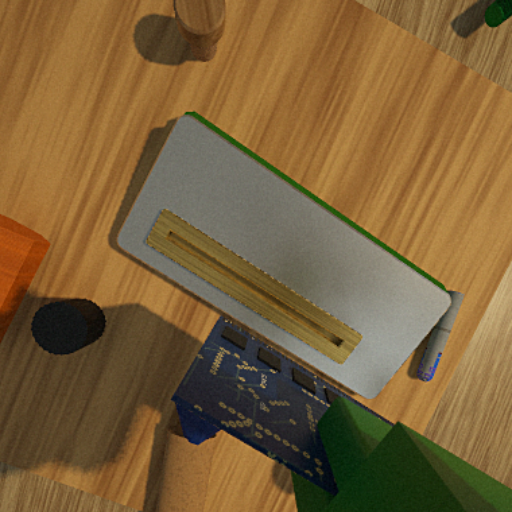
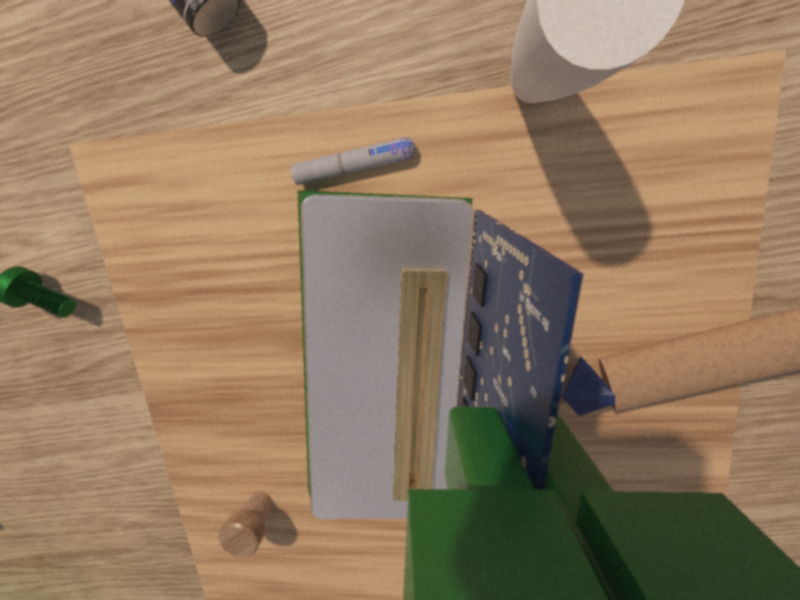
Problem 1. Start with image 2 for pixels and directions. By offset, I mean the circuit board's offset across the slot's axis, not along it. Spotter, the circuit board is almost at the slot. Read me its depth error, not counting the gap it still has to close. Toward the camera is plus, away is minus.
+33.0 mm
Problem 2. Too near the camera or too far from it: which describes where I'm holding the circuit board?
Too near the camera.
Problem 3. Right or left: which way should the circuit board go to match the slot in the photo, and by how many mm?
Left, 19.5 mm
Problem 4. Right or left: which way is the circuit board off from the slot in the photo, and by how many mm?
Right, 19.5 mm
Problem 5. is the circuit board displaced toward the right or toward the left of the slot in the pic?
toward the right
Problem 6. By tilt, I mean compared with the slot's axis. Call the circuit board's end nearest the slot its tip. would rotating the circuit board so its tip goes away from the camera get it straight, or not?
yes
